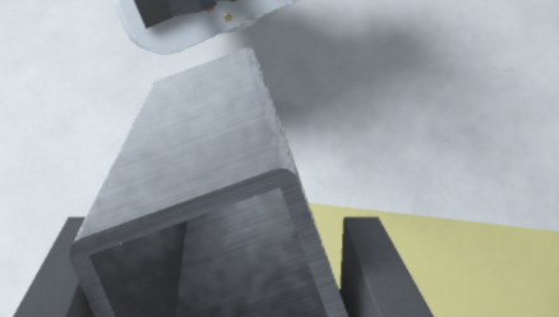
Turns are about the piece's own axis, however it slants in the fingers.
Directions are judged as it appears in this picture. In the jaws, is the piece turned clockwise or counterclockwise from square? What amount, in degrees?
20.3° counterclockwise
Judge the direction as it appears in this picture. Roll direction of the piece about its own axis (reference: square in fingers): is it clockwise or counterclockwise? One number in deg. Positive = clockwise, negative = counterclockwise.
-20.3
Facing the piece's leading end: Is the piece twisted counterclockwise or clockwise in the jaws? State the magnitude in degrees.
20.3° clockwise
